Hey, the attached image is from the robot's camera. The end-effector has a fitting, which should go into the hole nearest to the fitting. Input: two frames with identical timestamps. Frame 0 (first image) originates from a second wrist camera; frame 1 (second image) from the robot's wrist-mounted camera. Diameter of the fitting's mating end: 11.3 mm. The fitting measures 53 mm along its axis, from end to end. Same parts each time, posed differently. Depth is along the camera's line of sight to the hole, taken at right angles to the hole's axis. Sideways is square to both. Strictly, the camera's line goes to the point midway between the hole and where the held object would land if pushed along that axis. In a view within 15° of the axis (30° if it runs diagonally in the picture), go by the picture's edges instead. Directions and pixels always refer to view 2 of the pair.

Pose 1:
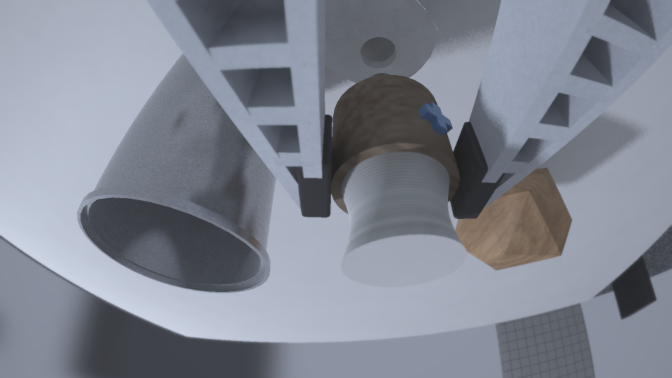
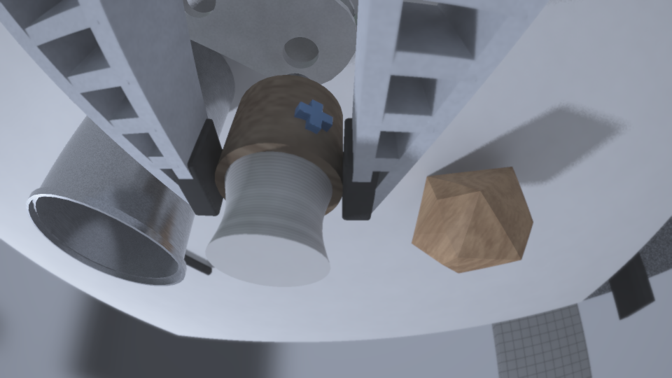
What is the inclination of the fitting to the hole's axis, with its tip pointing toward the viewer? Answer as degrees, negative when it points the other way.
0

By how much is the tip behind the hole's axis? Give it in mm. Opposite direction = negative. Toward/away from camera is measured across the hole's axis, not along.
4

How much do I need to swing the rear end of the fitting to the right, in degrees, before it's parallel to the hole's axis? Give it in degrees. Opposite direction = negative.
0
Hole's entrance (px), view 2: (300, 53)
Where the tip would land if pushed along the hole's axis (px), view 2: (301, 63)

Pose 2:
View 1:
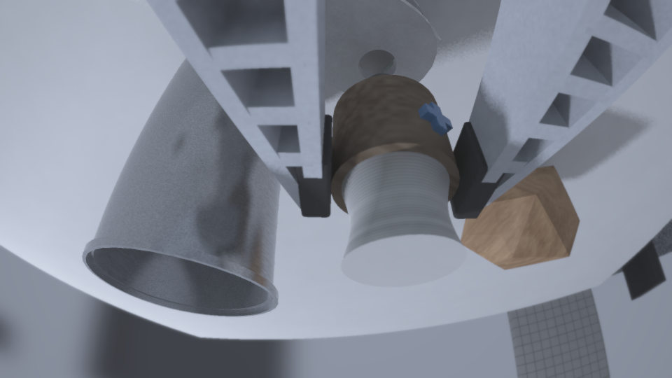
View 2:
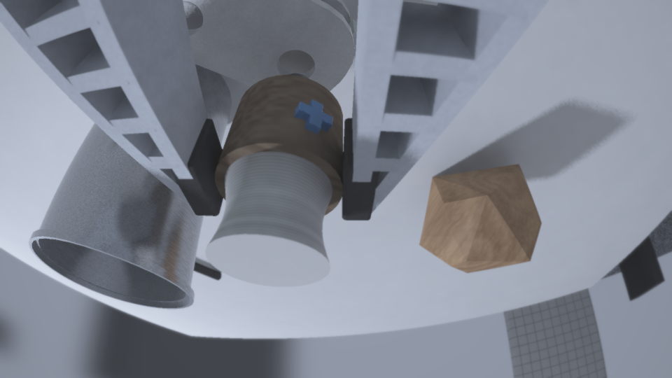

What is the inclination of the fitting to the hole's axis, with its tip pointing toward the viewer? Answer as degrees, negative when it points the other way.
-1

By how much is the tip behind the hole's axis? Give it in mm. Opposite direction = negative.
2

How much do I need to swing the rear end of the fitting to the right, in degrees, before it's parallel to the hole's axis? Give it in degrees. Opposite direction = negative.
2
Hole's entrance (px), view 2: (295, 66)
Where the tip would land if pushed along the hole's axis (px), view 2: (298, 73)

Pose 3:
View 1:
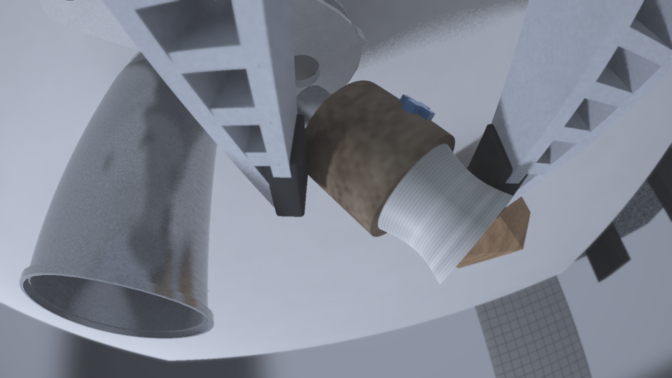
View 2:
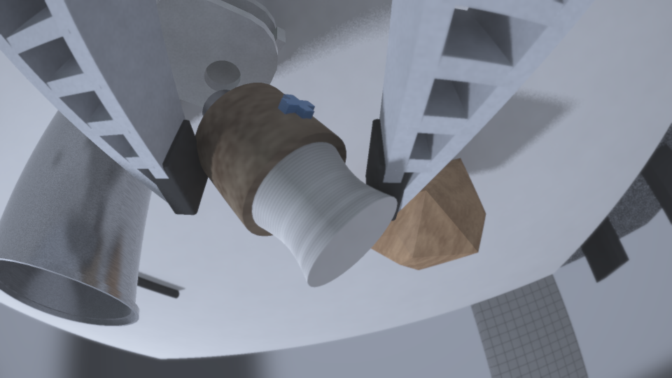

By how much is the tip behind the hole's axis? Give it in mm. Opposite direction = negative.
1

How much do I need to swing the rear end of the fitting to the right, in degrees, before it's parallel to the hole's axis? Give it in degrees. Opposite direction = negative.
-31
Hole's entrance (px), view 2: (222, 76)
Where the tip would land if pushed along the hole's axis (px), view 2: (225, 79)

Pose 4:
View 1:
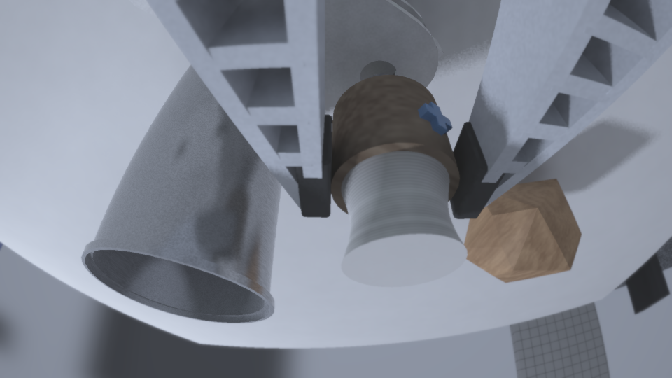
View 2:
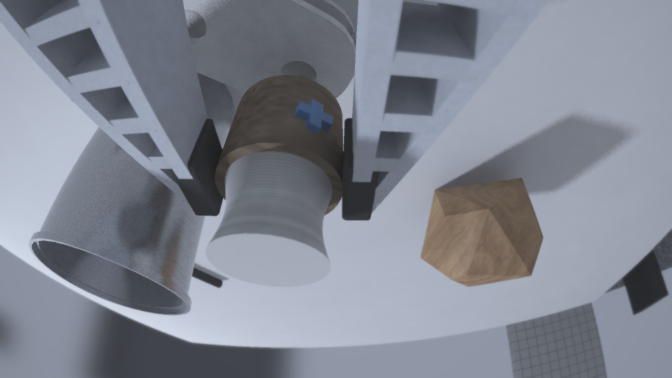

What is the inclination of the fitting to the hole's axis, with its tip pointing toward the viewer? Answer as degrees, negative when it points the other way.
0

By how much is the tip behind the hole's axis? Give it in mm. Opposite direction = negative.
0

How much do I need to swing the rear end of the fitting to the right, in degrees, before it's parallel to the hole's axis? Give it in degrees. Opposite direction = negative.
0
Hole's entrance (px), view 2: (297, 77)
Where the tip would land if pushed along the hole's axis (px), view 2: (297, 77)
